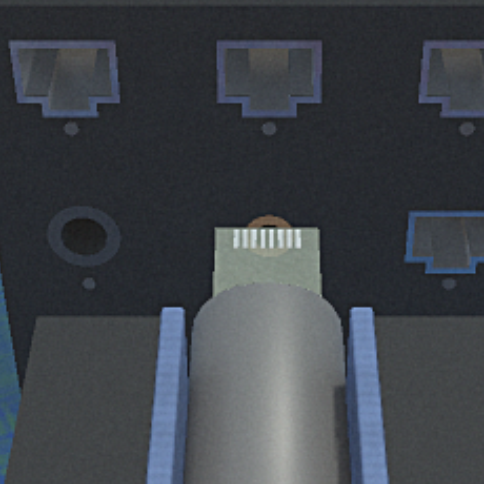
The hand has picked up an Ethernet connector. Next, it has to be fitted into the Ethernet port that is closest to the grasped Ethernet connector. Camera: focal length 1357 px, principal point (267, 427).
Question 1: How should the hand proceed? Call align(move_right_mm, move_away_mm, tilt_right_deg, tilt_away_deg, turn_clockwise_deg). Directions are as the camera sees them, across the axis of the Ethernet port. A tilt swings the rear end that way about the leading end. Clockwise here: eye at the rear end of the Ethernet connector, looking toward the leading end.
align(0.3, -0.1, 0, 0, 0)
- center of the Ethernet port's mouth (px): (269, 72)
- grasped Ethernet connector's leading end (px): (267, 250)
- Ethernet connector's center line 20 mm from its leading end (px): (267, 363)
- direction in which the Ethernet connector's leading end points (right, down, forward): [0.00, -0.69, 0.73]
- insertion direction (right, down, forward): [0.00, -0.69, 0.73]
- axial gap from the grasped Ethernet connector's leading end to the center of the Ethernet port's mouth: 41 mm
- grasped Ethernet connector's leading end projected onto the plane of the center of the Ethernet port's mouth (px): (267, 73)
